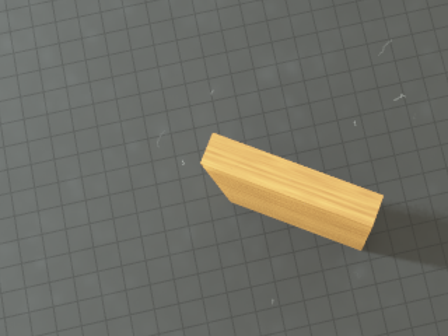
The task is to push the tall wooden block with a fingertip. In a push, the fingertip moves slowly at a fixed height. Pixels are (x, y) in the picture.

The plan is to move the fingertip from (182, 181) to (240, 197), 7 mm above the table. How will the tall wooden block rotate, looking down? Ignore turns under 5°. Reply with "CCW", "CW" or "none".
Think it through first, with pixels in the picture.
In the picture, it goes mostly right.
The center of mass is at (296, 199). Projected to the push's height, it's at (299, 212).
The push's line passes through the center of mass.
Pushing right, through the center of mass, slides it with almost no turn.
Answer: none
